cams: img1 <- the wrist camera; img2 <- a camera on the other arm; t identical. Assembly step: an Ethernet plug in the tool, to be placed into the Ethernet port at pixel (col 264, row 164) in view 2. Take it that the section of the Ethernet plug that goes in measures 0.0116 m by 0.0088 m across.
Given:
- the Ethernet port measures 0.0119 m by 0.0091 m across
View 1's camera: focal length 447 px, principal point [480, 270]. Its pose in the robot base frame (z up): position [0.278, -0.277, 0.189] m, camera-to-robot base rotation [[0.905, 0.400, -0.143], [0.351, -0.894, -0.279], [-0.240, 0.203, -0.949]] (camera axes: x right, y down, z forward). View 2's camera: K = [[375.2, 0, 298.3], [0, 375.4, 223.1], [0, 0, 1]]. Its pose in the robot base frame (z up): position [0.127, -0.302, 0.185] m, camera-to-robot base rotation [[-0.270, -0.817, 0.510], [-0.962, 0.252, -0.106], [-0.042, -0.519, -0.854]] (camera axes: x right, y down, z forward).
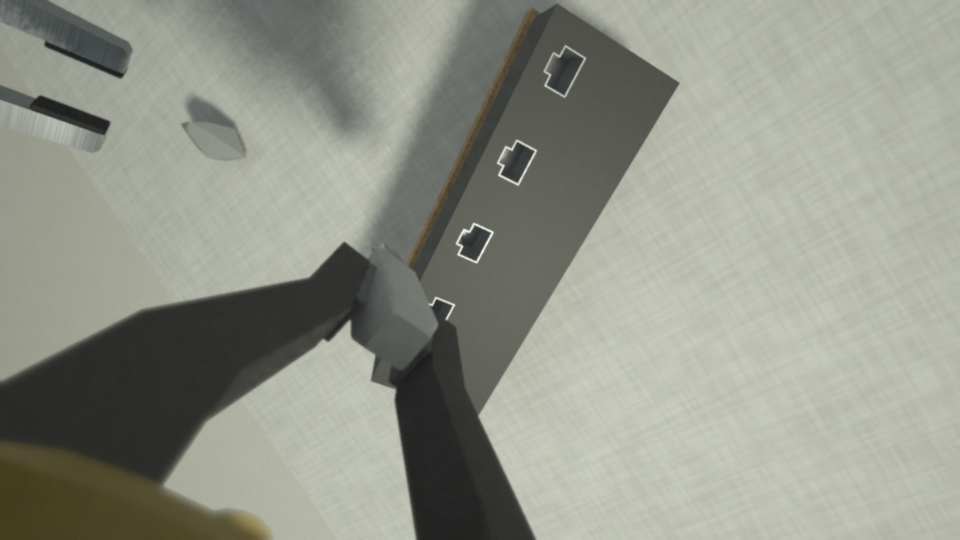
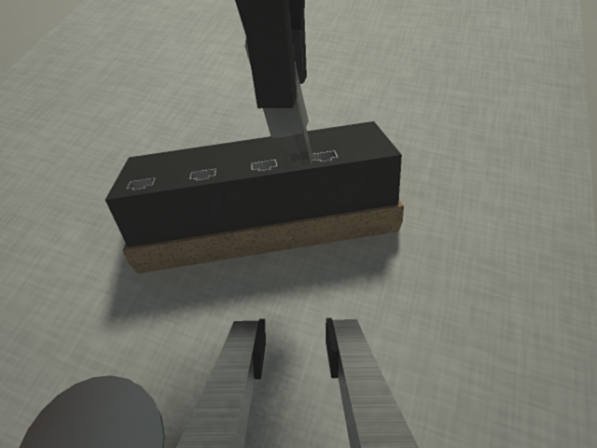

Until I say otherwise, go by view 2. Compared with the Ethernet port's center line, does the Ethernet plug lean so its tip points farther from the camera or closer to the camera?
closer
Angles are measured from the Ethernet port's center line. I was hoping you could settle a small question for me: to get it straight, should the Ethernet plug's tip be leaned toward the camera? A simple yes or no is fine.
No
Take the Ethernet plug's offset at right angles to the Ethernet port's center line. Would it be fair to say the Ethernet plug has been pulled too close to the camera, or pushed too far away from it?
pulled
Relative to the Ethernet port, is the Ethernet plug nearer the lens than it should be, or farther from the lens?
Nearer
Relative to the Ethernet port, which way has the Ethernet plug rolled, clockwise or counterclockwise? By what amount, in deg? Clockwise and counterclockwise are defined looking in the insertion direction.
16° clockwise
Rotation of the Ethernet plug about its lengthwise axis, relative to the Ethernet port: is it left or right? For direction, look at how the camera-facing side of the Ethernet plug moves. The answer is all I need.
left
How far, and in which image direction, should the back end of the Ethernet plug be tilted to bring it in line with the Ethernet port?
7° to the right
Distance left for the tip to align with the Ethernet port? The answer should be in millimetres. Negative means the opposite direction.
16
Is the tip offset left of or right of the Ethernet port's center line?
right
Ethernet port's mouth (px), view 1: [475, 243]
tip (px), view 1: [379, 262]
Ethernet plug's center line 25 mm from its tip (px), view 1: [386, 290]
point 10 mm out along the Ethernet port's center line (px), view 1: [478, 253]
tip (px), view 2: [299, 164]
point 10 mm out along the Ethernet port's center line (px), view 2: [260, 146]
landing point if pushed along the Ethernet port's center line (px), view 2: [302, 187]
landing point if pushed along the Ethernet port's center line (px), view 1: [382, 250]
